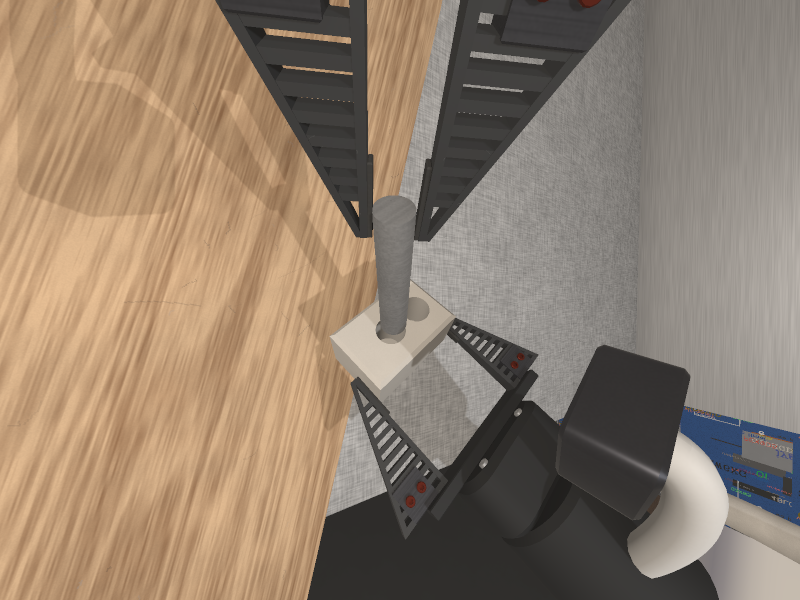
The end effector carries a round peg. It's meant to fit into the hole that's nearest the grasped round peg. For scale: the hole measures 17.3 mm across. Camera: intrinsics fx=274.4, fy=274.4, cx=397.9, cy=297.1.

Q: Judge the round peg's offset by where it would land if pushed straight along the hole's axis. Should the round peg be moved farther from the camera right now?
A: No
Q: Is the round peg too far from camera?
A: Yes
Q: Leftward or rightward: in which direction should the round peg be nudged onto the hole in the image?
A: Leftward
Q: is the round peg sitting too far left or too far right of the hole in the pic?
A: too far right
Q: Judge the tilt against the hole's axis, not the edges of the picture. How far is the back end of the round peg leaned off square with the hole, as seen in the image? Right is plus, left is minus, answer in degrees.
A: -4°
